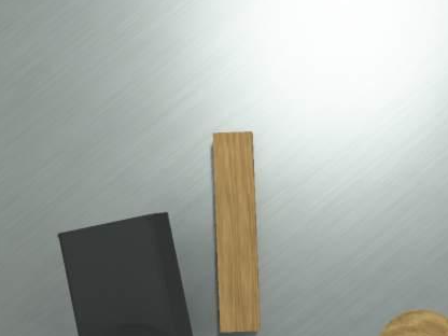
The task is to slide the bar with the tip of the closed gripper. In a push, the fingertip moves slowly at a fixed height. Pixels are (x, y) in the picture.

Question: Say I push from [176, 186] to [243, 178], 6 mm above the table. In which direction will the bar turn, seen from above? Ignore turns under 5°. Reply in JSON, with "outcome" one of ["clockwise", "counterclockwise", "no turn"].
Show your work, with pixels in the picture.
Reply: In the picture, it goes mostly right.
The center of mass is at [237, 230].
The push's line passes above the center of mass.
Pushing right, above the center of mass, turns it clockwise.
Answer: {"outcome": "clockwise"}
